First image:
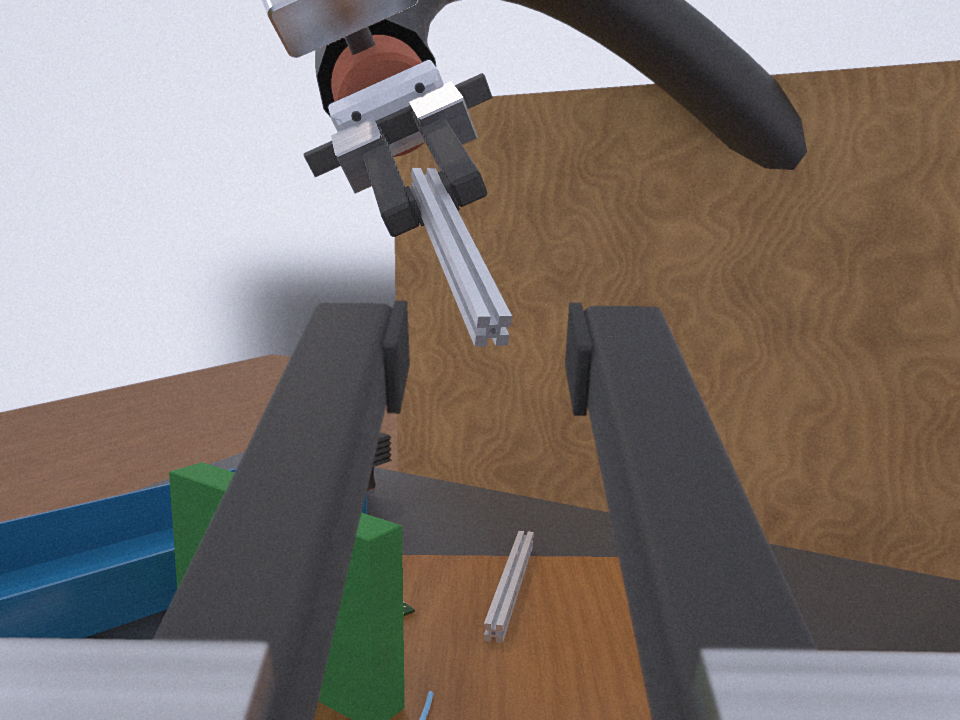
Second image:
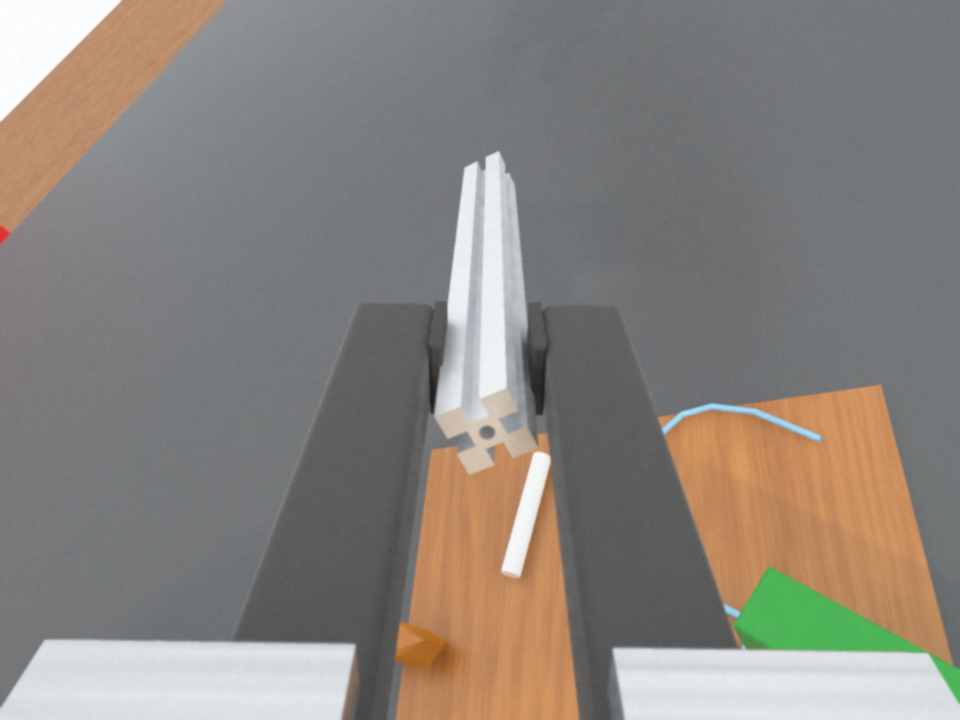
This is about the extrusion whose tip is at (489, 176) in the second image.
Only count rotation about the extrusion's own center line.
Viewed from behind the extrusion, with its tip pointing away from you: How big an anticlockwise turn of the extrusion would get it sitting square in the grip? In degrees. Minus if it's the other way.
-26
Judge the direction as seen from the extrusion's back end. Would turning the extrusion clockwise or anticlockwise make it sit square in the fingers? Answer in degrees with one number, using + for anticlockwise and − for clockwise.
-26
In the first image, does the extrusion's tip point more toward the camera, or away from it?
Toward
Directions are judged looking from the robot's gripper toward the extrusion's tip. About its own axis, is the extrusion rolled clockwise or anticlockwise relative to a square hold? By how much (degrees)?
26° anticlockwise
